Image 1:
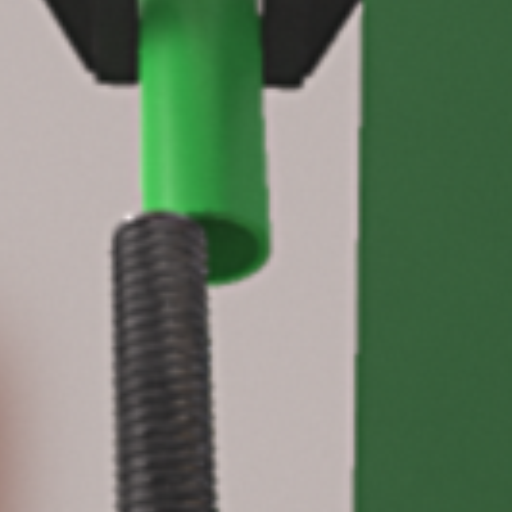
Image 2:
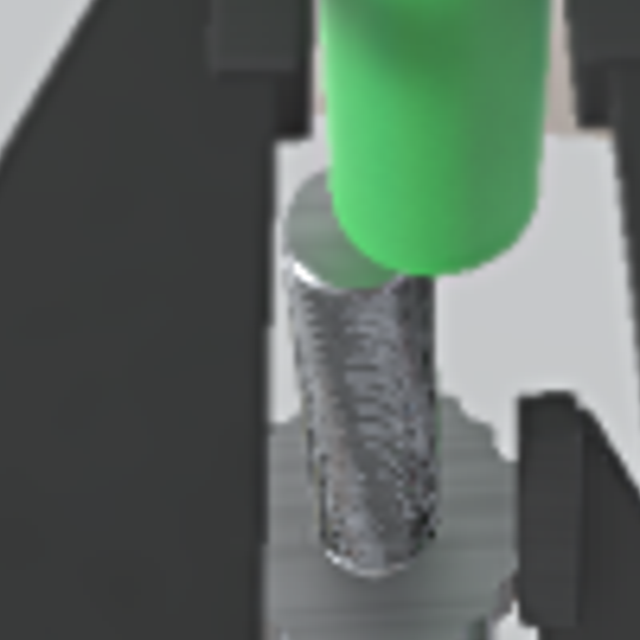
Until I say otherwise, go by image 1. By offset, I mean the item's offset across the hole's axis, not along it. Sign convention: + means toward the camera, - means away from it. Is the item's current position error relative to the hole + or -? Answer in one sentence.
The error is +.

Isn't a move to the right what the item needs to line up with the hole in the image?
Yes

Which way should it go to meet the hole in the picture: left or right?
Right

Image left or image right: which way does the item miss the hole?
Image left
